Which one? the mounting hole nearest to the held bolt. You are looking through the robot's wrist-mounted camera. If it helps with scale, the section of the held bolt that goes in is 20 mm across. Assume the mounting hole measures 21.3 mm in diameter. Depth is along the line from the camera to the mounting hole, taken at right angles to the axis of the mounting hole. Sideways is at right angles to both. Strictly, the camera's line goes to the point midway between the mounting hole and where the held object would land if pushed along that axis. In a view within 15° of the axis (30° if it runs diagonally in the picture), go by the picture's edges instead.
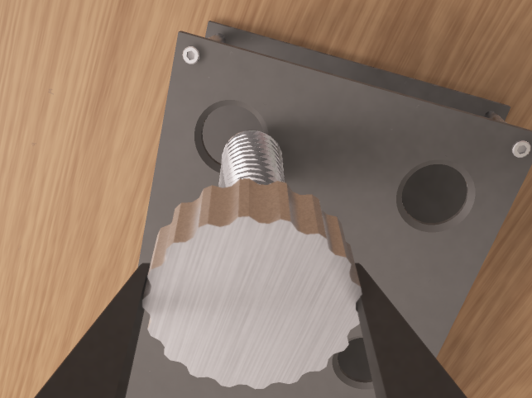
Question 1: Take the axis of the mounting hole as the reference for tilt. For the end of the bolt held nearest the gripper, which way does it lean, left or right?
right
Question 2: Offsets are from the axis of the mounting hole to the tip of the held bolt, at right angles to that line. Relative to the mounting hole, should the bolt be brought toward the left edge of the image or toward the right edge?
It should be brought toward the left edge.
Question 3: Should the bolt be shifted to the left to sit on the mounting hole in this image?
Yes
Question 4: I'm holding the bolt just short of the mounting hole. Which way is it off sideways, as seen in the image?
Right.
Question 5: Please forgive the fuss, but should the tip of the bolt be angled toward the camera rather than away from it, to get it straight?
No
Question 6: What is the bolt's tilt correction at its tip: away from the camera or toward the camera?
The tip needs 3.2° away from the camera.
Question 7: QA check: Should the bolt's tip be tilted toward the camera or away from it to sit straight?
The tip should be tilted 3.2° away from the camera.
